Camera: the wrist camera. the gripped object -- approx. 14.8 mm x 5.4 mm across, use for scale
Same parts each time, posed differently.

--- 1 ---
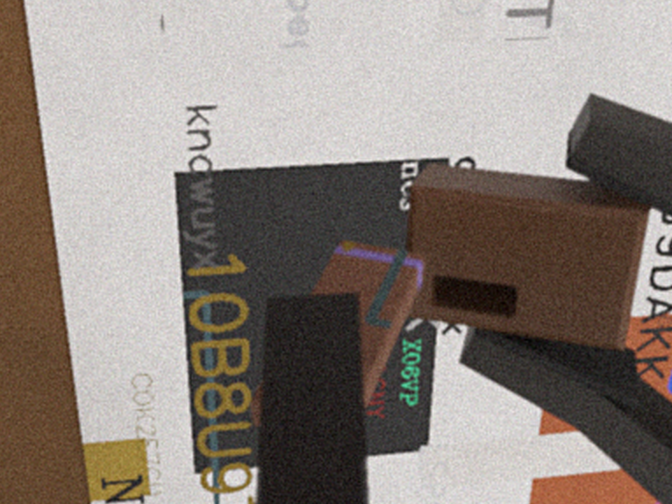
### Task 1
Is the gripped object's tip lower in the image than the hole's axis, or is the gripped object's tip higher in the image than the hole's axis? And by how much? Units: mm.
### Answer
9.6 mm higher
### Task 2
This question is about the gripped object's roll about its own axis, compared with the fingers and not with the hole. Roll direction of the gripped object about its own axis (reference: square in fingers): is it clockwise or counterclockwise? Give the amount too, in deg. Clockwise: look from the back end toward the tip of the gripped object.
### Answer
3° clockwise
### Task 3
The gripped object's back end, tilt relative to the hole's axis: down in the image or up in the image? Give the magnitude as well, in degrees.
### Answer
15° down
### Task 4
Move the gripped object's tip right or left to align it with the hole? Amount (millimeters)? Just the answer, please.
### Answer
13.9 mm right
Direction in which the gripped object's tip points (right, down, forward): [0.33, -0.66, 0.67]
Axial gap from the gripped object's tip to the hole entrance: 12.1 mm

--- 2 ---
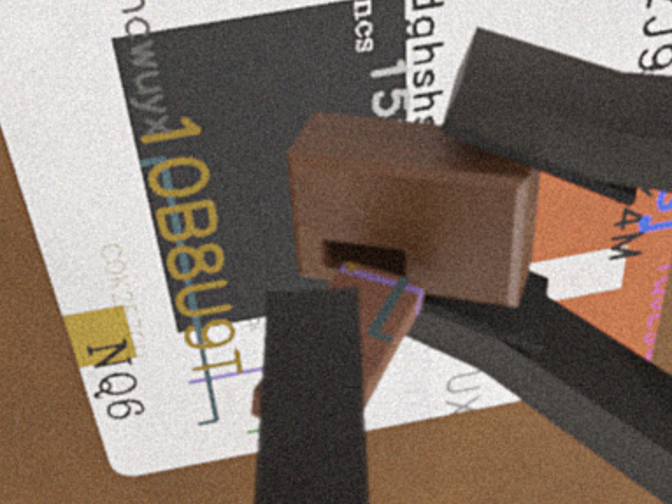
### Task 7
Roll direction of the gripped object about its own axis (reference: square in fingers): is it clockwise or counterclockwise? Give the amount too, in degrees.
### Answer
8° clockwise
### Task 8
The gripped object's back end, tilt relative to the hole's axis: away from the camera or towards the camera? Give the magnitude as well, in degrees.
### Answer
8° towards
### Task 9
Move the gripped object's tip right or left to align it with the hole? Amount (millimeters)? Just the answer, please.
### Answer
5.1 mm left
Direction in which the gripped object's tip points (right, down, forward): [0.34, -0.55, 0.76]
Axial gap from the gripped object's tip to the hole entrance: 4.5 mm

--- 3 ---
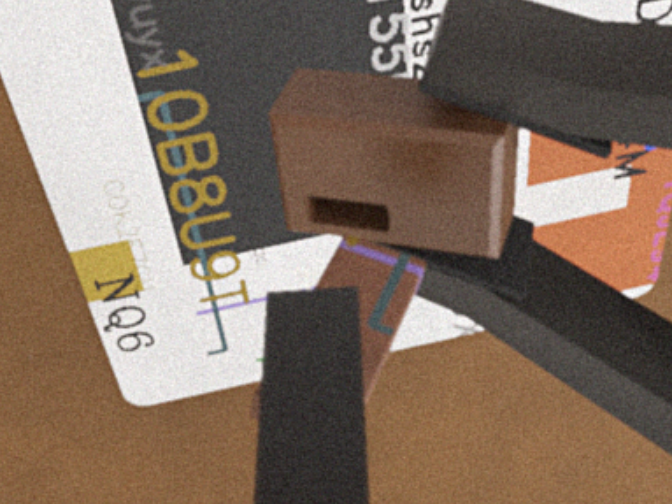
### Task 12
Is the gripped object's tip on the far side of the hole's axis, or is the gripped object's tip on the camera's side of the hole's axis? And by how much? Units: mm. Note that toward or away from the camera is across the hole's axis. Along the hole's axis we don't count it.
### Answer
5.1 mm to the camera's side
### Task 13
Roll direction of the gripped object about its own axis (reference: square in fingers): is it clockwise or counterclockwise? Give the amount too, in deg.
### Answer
14° clockwise
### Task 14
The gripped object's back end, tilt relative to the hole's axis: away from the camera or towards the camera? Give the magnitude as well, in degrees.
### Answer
5° towards
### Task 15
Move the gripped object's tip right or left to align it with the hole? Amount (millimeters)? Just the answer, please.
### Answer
8.8 mm left
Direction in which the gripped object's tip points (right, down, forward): [0.33, -0.66, 0.67]
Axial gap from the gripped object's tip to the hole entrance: 11.9 mm

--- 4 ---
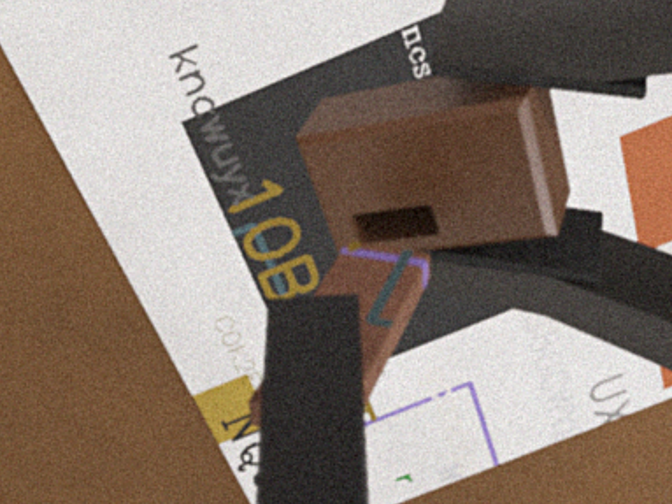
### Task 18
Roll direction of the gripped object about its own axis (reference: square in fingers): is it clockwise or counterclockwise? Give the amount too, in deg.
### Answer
0°
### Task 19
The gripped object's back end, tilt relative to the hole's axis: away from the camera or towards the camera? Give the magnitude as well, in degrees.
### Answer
1° away
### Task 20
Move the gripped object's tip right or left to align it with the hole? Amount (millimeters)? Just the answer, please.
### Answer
1.8 mm left
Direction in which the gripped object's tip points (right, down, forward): [0.37, -0.66, 0.65]
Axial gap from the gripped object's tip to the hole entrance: 9.9 mm

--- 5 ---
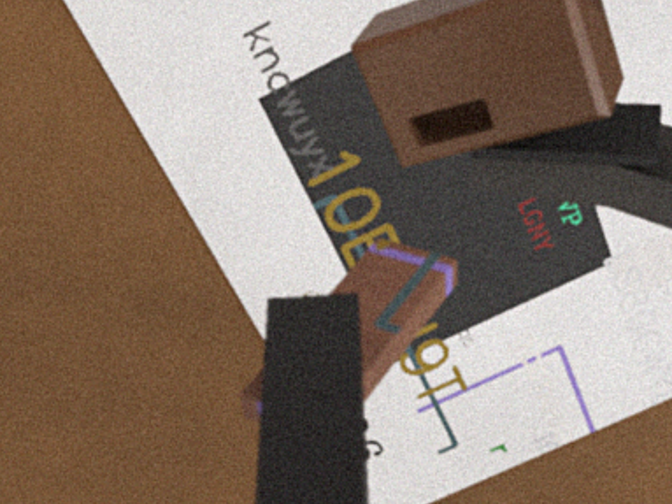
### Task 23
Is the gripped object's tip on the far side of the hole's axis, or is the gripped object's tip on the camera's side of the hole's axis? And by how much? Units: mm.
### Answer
6.1 mm to the far side
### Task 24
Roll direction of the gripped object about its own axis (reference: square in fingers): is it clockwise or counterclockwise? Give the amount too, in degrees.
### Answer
0°
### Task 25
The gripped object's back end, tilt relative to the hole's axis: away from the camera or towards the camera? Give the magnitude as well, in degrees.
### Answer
6° away
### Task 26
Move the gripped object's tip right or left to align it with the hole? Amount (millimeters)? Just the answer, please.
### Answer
6.6 mm left
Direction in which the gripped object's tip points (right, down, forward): [0.52, -0.64, 0.56]
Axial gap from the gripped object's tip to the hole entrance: 30.9 mm

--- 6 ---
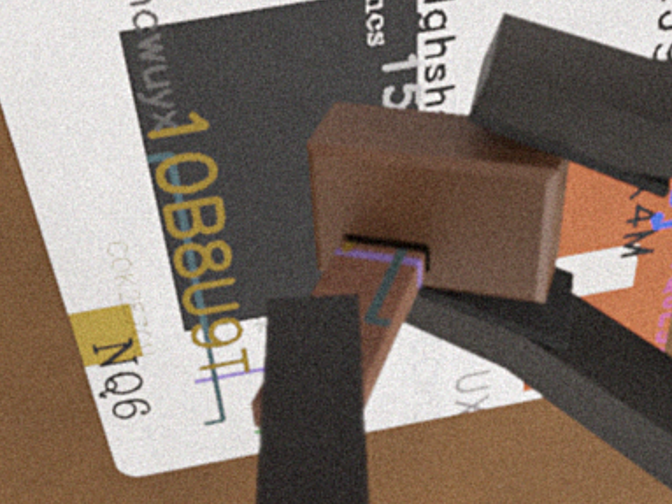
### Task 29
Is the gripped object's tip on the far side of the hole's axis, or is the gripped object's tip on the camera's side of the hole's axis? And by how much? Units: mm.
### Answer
0.0 mm
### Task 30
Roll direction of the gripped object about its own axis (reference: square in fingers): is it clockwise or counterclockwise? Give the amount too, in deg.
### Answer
0°
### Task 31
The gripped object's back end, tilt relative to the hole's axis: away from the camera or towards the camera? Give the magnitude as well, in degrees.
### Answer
0°
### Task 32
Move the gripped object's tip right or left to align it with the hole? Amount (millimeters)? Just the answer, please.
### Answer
0.0 mm
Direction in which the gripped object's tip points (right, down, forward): [0.33, -0.66, 0.67]
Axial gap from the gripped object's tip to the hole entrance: 1.7 mm

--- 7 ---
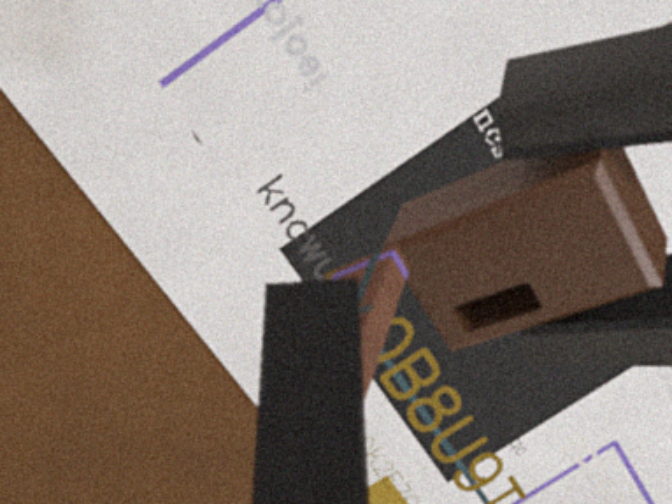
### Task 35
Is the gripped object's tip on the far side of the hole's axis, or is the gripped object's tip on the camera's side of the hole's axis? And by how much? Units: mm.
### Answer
3.1 mm to the camera's side
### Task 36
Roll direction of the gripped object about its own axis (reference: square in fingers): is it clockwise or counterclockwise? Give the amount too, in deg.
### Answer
29° counterclockwise
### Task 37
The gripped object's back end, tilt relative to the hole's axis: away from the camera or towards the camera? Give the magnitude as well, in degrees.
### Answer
5° towards
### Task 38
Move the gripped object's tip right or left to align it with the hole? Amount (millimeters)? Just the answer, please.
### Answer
23.4 mm right
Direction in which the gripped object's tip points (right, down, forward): [0.25, -0.62, 0.75]
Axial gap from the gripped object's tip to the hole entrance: 7.0 mm

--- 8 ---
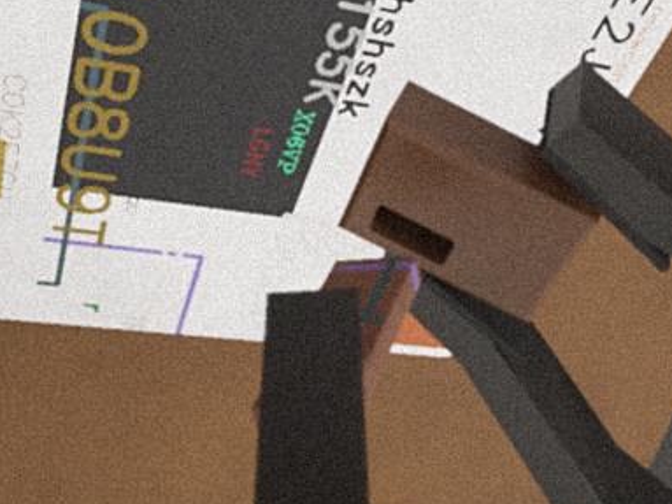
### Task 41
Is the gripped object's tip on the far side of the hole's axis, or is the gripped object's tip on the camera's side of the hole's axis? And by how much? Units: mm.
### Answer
1.2 mm to the camera's side
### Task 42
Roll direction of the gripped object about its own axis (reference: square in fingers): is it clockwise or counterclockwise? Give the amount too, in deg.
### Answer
11° counterclockwise
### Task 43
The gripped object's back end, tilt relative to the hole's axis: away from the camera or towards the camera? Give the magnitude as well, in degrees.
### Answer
2° towards
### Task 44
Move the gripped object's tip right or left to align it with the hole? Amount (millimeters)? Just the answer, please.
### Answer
2.6 mm right
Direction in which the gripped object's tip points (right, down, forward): [0.31, -0.62, 0.72]
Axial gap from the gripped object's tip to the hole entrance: 15.2 mm
